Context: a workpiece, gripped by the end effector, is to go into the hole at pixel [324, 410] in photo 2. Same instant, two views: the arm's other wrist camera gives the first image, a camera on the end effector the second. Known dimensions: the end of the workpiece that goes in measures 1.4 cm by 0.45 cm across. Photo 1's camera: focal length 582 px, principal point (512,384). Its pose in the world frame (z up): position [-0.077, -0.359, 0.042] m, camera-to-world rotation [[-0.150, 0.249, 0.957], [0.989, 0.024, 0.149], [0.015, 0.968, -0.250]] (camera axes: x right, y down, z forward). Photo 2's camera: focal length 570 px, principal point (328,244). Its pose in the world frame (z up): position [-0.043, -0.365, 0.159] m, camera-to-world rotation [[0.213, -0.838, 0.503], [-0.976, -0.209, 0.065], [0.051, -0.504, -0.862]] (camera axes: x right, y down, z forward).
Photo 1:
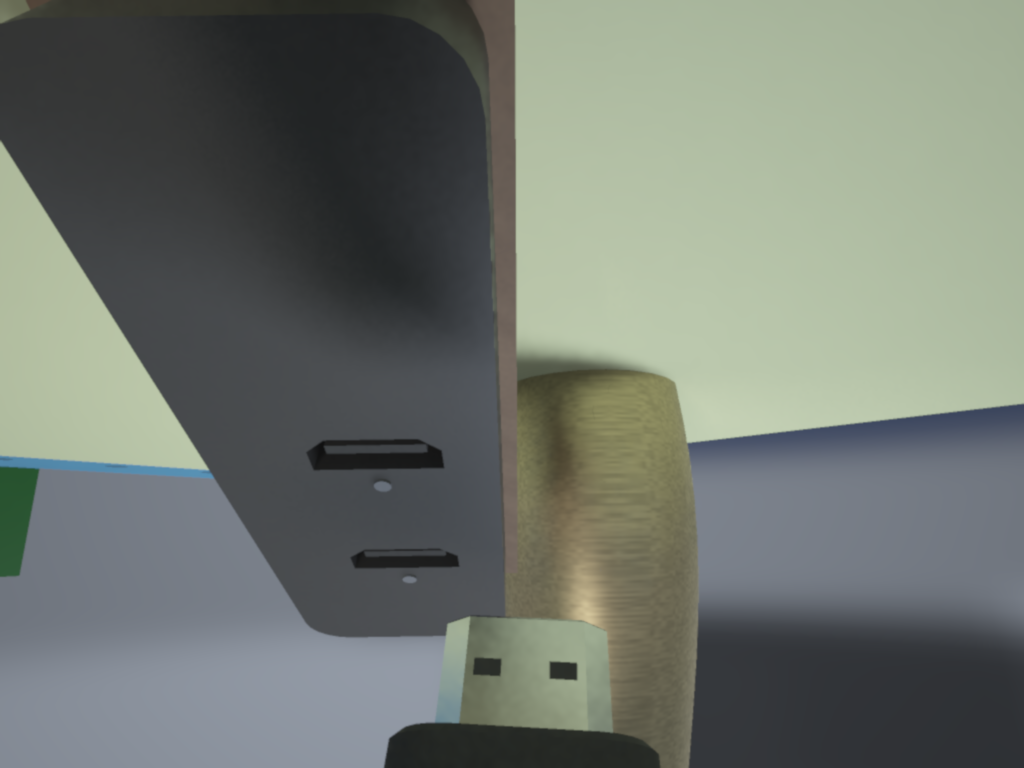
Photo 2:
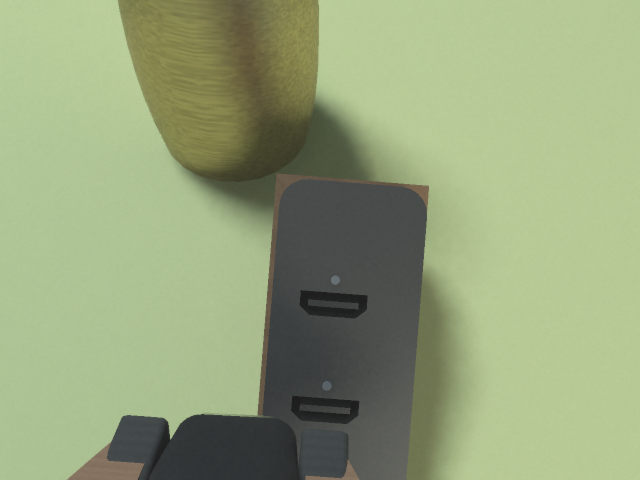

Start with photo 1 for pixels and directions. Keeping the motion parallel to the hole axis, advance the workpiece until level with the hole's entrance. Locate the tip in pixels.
(521,459)
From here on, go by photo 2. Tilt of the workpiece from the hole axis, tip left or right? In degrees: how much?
left, 3.7°
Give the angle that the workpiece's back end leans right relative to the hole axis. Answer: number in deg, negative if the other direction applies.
3.7
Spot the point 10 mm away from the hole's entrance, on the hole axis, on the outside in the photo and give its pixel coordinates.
(325,424)
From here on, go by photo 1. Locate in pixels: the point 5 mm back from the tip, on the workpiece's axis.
(524,687)
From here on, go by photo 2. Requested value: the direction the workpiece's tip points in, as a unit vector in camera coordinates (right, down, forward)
[-0.08, 0.00, 1.00]
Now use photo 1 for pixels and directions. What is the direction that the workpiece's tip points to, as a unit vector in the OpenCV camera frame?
[0.05, -0.71, 0.70]
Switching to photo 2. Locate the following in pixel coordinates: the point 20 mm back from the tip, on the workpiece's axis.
(229,468)
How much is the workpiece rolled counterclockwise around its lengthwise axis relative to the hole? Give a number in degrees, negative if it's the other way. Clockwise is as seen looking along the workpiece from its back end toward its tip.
0.0
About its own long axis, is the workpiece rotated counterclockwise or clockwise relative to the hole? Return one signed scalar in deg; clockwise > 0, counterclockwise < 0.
0.0
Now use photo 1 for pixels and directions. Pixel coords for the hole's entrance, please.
(374,454)
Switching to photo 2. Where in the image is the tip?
(240,426)
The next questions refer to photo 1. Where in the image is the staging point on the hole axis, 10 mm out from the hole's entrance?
(359,536)
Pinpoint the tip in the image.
(526,626)
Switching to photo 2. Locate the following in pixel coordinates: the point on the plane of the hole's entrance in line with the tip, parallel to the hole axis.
(252,399)
